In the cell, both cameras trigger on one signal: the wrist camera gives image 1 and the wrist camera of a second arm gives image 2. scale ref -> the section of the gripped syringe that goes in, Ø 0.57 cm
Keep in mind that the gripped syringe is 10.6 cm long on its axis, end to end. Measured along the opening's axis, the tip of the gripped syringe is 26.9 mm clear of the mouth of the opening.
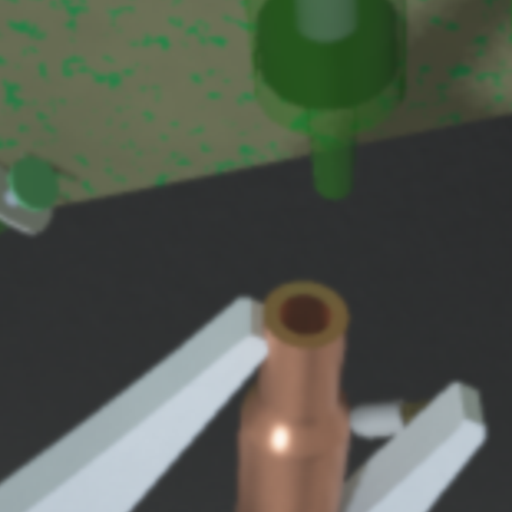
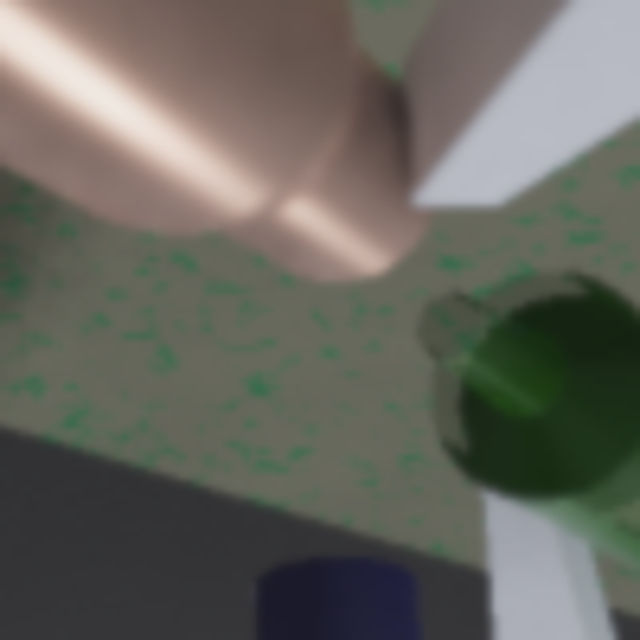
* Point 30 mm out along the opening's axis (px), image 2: [488, 285]
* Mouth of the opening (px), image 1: [305, 314]
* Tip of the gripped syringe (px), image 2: [449, 325]
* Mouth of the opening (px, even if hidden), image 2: [341, 176]
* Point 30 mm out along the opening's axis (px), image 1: [320, 147]
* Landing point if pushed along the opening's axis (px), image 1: [319, 333]
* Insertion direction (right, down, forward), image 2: [-0.47, -0.17, -0.86]
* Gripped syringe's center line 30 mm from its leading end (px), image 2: [606, 426]
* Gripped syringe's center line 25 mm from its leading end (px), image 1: [327, 26]
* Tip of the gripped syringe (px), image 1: [334, 184]
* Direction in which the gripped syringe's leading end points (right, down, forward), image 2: [-0.56, -0.24, -0.79]
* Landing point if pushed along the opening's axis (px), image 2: [310, 236]

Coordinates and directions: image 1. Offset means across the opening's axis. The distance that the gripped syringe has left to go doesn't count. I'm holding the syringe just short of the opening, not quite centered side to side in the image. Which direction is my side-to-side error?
Rightward.

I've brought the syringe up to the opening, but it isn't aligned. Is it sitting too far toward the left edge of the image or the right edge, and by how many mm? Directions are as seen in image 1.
The right edge, 2.2 mm

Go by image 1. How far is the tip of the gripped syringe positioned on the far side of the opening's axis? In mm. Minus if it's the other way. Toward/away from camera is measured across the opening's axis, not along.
-2.9

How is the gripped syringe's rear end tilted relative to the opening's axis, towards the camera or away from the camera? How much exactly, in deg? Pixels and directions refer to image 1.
Towards, 6°

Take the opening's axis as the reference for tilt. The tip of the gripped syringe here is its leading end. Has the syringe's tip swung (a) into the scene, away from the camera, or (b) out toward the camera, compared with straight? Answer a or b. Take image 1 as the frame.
a

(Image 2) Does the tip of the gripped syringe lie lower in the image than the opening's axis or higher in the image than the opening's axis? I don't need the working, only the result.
Lower

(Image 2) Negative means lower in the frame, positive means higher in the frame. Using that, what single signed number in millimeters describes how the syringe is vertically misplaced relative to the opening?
-3.1 mm
